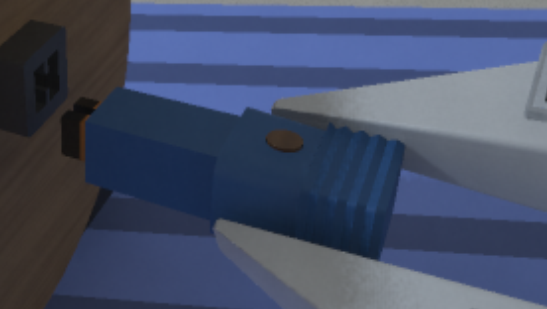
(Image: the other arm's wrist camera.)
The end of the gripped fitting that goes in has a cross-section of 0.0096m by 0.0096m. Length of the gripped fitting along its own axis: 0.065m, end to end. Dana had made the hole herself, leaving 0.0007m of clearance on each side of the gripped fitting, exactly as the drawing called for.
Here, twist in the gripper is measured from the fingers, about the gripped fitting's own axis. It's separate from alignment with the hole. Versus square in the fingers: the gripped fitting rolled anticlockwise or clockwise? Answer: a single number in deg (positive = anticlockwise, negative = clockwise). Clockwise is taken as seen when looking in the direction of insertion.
-22
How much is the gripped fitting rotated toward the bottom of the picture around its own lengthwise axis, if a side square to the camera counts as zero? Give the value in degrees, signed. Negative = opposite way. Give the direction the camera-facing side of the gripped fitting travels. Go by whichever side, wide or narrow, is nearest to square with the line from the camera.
36
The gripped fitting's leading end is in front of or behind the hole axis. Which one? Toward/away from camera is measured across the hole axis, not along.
Behind
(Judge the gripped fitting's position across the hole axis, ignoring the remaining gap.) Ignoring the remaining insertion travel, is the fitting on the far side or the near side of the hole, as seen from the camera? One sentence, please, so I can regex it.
It is on the far side.
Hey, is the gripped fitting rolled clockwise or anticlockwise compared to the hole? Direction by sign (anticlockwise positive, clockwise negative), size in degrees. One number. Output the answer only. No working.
-2
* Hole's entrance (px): x=47, y=81
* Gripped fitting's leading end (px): x=70, y=125
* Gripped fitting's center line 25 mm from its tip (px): x=179, y=155
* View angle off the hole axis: 65°
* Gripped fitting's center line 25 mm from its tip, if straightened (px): x=179, y=155
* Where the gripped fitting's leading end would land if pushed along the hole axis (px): x=47, y=118
